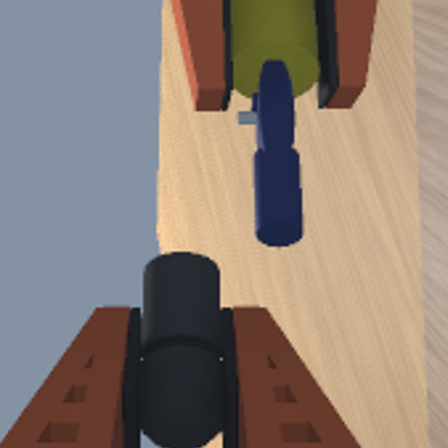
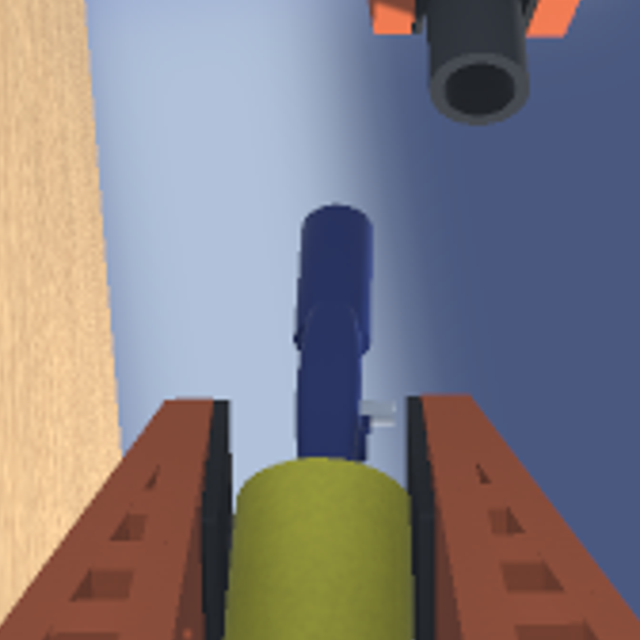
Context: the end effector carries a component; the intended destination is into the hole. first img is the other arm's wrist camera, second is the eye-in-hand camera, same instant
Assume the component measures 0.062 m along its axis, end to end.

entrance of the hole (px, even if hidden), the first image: (181, 272)
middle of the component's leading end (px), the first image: (279, 234)
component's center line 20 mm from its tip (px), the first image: (275, 130)
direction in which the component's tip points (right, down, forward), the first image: [-0.02, 0.76, -0.65]
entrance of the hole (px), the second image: (479, 89)
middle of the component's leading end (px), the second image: (337, 227)
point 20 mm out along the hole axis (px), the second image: (489, 235)
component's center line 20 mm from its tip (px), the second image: (329, 389)
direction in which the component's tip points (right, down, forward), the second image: [0.04, -0.66, 0.75]
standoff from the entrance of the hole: 12 mm
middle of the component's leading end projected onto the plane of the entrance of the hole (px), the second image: (339, 144)
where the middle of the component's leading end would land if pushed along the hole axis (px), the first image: (283, 303)

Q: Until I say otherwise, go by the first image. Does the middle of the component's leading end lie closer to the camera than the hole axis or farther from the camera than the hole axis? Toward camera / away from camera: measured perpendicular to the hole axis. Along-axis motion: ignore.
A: farther

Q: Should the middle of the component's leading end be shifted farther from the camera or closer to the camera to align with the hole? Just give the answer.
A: closer

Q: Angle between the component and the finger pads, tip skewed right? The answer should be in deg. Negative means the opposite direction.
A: -3

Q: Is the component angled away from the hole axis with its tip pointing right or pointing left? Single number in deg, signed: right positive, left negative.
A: -1

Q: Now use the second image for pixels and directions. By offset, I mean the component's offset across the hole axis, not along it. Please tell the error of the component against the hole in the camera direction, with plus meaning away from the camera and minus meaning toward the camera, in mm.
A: +8 mm
